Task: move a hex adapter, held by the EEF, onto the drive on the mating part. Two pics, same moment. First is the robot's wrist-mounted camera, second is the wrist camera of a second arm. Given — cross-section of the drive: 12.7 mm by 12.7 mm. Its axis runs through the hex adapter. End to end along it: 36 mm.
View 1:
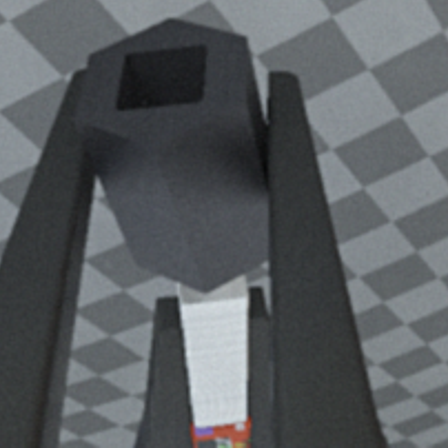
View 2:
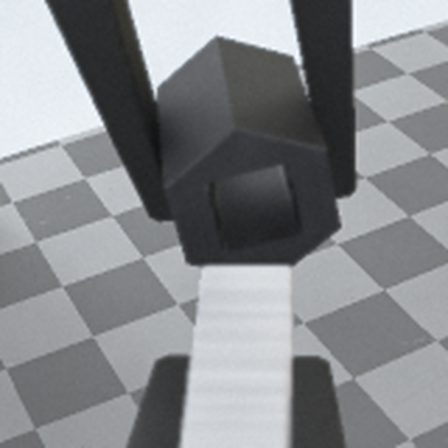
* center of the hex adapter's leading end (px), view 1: (209, 227)
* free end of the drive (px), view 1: (210, 273)
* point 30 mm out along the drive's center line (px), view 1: (206, 180)
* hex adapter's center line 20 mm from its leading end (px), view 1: (185, 150)
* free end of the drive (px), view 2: (249, 300)
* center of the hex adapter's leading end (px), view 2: (255, 209)
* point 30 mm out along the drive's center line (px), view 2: (258, 176)
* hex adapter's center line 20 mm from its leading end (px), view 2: (241, 147)
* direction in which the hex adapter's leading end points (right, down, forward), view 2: [0.16, 0.49, -0.86]
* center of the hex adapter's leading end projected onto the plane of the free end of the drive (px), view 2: (249, 290)
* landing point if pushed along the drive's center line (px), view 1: (212, 282)

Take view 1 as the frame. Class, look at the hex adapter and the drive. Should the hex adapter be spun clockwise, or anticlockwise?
anticlockwise

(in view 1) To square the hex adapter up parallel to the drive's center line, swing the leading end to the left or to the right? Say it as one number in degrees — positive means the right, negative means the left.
-10

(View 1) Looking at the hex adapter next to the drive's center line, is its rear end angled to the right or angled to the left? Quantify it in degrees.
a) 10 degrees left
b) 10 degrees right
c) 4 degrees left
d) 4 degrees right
a

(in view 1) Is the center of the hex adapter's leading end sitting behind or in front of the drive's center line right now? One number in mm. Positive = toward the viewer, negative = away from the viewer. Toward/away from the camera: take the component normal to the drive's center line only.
2

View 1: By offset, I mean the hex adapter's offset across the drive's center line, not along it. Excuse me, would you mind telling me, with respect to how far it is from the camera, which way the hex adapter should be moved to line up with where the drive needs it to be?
Farther from the camera

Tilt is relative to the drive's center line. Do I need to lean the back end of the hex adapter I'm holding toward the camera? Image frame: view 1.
Yes.

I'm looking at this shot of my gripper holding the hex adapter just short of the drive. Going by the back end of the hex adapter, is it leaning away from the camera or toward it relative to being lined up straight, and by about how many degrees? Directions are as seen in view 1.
Away from the camera, 5°
